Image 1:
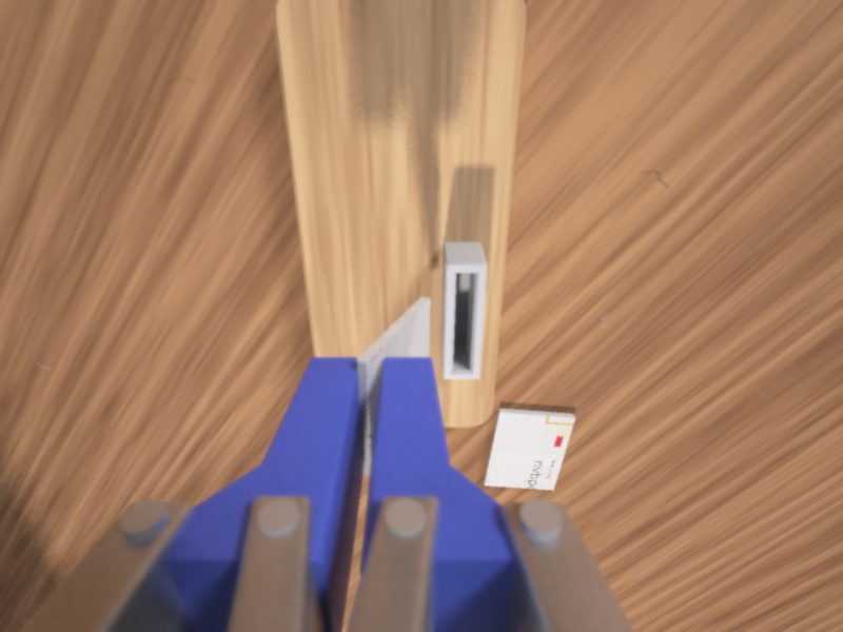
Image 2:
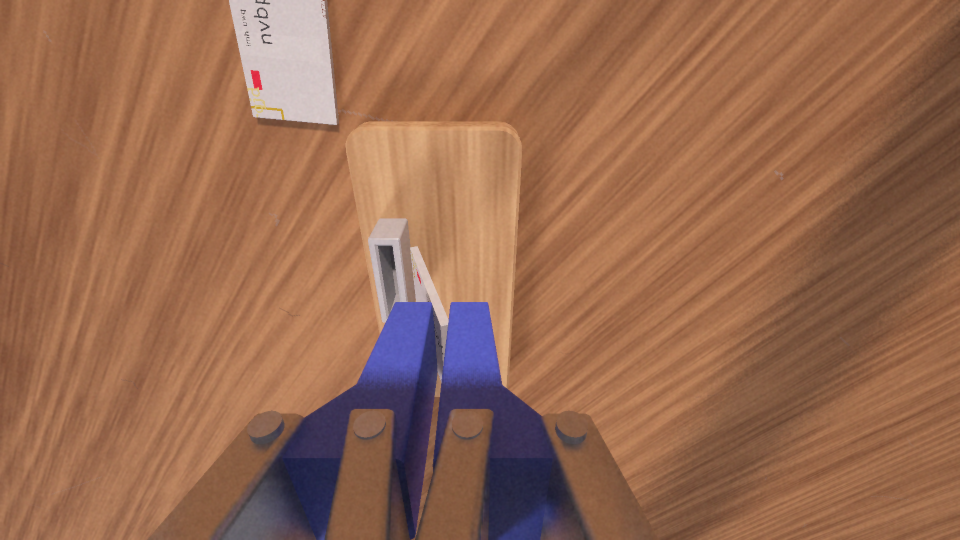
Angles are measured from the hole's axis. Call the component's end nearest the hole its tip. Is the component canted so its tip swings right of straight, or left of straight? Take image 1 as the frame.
Right
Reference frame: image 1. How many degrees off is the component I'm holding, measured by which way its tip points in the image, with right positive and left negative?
19.5°
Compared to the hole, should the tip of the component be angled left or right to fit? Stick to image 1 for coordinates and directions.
Left.
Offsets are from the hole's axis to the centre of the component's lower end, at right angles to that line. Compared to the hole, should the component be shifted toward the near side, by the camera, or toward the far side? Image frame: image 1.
Toward the near side, 2.6 mm.
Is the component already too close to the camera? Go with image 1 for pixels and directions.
No
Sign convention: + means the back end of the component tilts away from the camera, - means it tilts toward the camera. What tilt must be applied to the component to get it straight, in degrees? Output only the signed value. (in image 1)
+7.1
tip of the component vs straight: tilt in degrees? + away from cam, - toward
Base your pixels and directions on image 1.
+7.1°
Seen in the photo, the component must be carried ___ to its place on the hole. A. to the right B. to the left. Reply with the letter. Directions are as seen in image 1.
A
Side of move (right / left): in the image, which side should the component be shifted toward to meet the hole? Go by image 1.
Right
